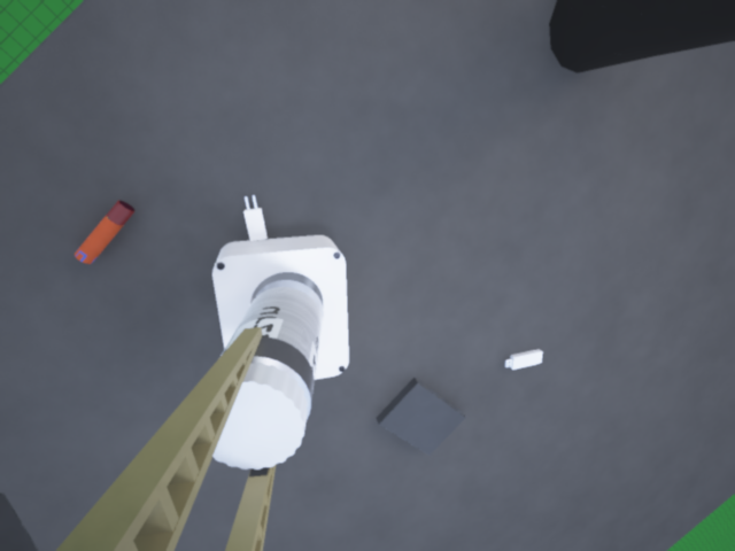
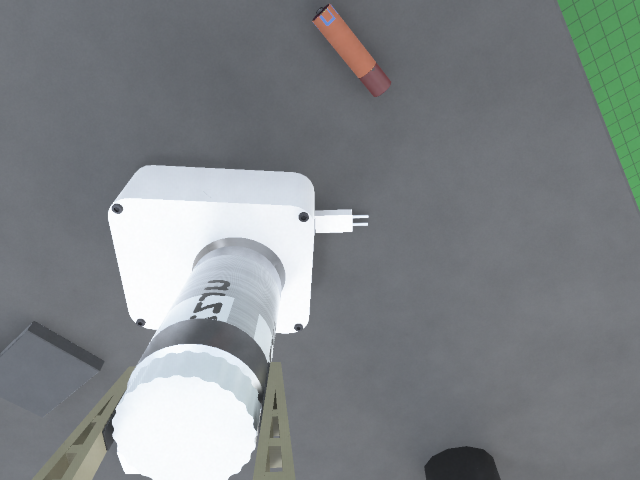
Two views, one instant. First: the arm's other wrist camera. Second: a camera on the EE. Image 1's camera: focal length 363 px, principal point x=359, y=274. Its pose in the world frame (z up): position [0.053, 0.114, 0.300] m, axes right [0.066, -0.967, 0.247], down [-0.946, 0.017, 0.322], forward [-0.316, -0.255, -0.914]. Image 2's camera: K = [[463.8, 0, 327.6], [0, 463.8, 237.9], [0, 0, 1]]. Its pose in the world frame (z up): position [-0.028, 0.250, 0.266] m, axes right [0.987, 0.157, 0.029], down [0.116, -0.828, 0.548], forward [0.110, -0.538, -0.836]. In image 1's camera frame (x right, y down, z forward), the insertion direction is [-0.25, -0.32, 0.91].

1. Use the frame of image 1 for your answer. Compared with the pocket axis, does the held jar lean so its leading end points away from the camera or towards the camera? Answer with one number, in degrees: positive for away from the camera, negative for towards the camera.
0
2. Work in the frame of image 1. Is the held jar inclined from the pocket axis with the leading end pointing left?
No
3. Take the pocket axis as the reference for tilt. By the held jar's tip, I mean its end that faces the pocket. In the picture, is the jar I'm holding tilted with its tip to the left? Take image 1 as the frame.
No
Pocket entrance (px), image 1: x=287, y=306
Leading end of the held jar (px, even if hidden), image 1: x=288, y=311
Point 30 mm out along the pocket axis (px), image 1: x=291, y=326
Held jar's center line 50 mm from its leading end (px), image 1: x=273, y=355
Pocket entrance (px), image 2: x=239, y=276
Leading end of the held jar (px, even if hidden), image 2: x=236, y=286
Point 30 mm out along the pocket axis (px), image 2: x=230, y=316
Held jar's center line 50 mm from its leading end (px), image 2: x=216, y=343
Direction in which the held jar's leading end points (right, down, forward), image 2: [-0.03, -0.35, 0.94]
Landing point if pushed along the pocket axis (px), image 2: x=238, y=275
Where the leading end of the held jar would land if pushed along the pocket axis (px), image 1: x=287, y=306
